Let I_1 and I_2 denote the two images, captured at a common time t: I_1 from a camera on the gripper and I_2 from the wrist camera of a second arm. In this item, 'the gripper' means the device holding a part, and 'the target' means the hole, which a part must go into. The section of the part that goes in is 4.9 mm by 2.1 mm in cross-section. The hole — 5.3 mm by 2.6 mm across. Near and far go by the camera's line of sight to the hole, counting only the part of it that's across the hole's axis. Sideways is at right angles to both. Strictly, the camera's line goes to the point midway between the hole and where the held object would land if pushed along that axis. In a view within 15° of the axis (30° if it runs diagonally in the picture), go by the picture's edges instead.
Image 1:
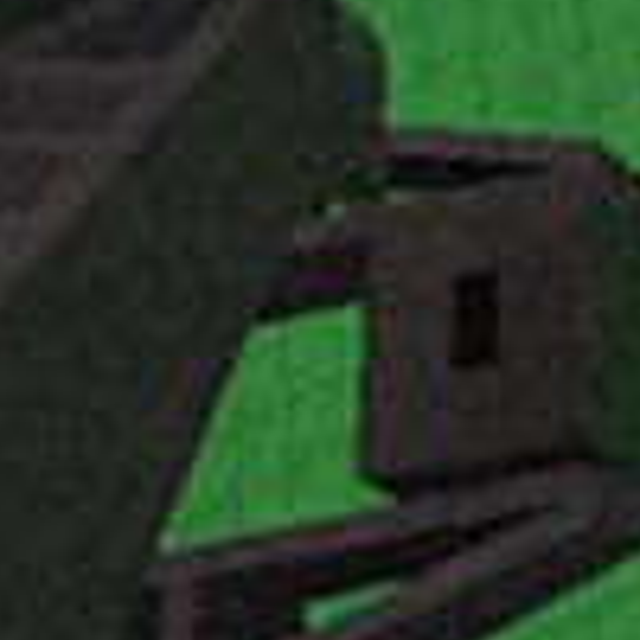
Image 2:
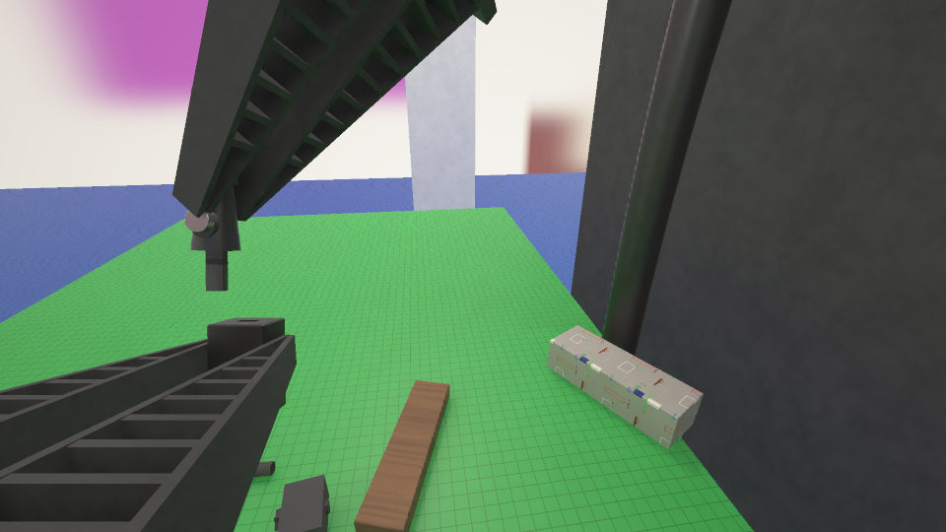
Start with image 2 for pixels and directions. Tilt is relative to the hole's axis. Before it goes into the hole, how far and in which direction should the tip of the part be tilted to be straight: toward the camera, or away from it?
3° toward the camera
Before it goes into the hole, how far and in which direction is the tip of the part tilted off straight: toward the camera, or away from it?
3° away from the camera
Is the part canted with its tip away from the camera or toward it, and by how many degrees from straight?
Tip away from the camera, 3°
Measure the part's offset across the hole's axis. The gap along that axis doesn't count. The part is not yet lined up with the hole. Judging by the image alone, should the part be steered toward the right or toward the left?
Toward the right
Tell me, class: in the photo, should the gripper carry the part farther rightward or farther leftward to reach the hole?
It should carry it farther rightward.
